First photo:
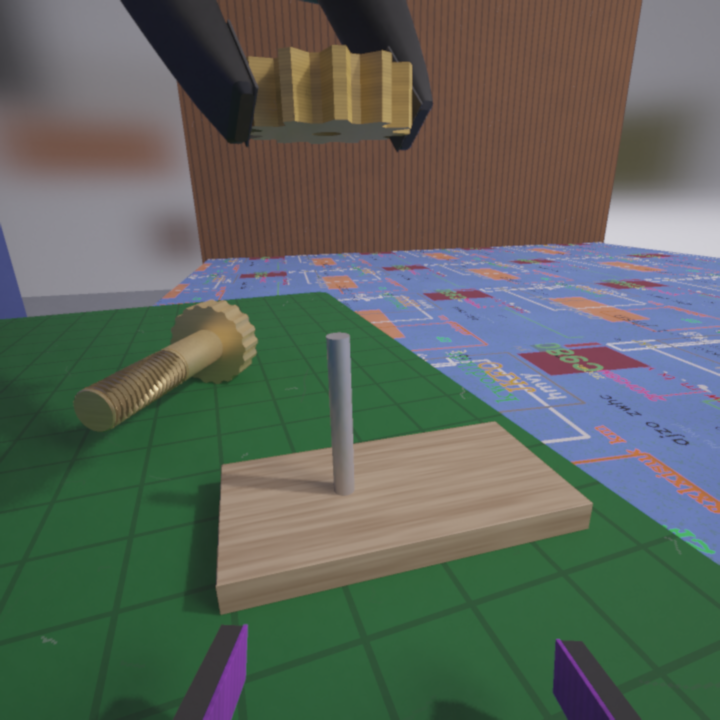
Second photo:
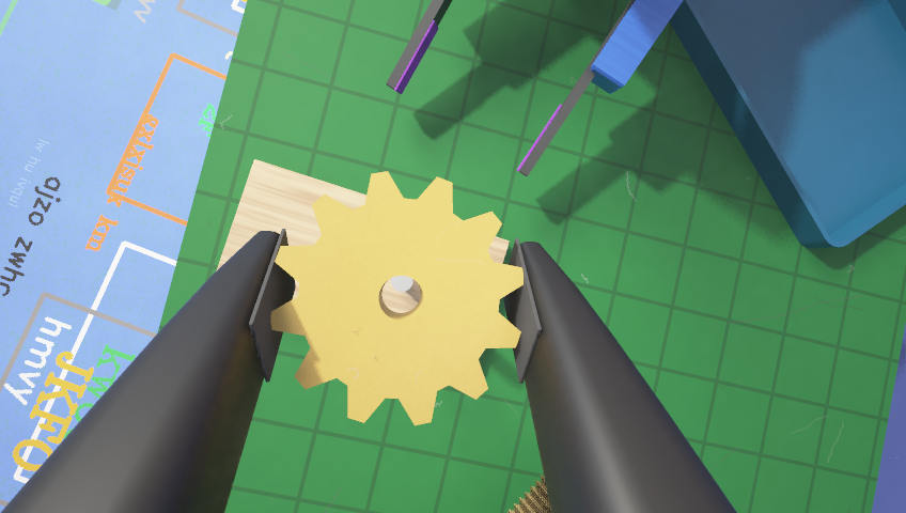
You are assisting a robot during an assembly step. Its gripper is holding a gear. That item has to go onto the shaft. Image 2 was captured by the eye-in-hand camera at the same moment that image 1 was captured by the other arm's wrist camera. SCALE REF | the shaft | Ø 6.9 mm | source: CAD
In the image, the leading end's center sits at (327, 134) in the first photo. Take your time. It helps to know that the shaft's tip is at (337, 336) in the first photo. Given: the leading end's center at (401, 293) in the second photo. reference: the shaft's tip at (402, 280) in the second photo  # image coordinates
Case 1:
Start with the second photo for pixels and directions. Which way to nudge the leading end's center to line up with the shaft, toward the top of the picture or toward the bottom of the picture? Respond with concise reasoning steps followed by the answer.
Leading end at (401, 293), shaft at (402, 280)
Gap along the axis ≈ 53.7 mm
Pushed straight on, it lands at (401, 285)
Its miss has a component of 4.5 px toward the bottom of the picture
Scale that way ≈ 3.2 px/mm
Offset = 4.5 / 3.2 = 1.4 mm
=> up

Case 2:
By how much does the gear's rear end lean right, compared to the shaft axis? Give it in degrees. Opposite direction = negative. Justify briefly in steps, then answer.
Leading end at (401, 293)
10 mm back along its center line: (401, 296)
If it were straight, that would be at (401, 296)
The difference has a component of 0.0 px right
At about 5.69 px/mm, that's 0.0 / 5.69 = 0.0 mm
Its rear end leans asin(0.0 / 10) = 0° that way
=> 0

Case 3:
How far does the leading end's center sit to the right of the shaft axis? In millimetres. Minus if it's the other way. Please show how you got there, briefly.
Leading end at (401, 293), shaft at (402, 280)
Gap along the axis ≈ 53.7 mm
Pushed straight on, it lands at (401, 285)
Its miss has a component of 0.4 px left
Scale that way ≈ 3.21 px/mm
Offset = 0.4 / 3.21 = 0.1 mm
=> -0.1
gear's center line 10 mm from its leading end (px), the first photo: (325, 89)
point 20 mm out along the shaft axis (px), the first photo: (334, 267)
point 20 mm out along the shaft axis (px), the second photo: (402, 282)
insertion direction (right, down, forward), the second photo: [-0.11, 0.03, 0.99]
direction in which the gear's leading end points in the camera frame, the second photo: [-0.11, 0.03, 0.99]
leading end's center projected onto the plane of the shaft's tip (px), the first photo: (335, 334)
